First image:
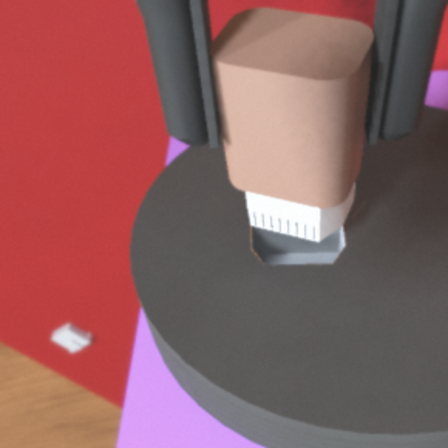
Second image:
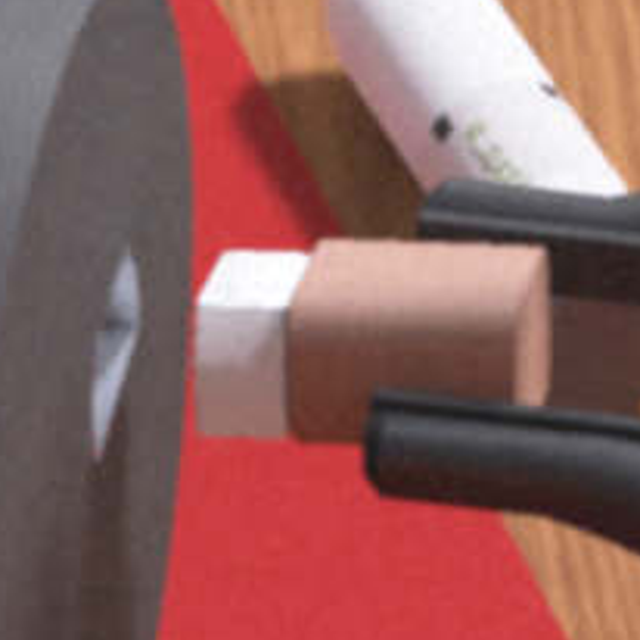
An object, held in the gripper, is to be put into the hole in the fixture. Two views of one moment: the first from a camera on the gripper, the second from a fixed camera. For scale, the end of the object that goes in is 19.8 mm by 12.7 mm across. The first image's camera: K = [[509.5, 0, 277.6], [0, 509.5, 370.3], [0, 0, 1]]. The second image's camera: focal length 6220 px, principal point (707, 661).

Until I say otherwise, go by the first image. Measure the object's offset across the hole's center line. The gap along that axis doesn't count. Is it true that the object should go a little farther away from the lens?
Yes

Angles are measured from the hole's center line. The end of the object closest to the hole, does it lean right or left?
It leans right.

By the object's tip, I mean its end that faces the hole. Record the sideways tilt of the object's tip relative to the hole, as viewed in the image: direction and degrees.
Right, 2°

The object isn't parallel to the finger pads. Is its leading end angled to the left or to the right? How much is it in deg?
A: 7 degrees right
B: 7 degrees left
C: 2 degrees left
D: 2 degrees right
D

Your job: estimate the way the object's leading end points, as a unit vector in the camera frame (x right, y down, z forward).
[0.05, 0.49, 0.87]

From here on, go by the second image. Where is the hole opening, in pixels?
(114, 345)

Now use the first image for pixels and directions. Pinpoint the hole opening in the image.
(297, 242)

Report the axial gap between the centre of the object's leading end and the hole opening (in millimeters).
10

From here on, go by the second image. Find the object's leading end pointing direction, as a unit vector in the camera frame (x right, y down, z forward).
[-0.99, -0.04, 0.12]

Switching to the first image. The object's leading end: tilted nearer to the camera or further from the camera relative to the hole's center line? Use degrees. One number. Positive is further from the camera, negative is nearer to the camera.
5

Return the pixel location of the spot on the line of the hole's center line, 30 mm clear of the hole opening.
(300, 104)

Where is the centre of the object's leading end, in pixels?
(296, 211)

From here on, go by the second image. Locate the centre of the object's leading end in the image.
(212, 337)

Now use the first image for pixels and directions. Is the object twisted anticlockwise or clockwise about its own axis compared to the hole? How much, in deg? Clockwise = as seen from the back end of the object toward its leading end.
22 degrees clockwise

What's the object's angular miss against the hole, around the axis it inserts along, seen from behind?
22 degrees clockwise

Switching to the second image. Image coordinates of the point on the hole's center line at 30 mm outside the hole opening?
(413, 380)

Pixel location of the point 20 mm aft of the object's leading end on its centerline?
(413, 345)

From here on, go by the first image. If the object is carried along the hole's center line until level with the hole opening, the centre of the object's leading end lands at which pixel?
(295, 249)

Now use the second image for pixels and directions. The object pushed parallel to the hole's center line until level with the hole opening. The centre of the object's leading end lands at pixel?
(114, 326)

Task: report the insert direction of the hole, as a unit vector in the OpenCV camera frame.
[-0.99, -0.12, 0.09]

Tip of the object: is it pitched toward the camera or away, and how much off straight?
Away, 2°

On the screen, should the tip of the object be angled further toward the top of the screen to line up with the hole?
Yes

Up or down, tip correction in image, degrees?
Up 5°
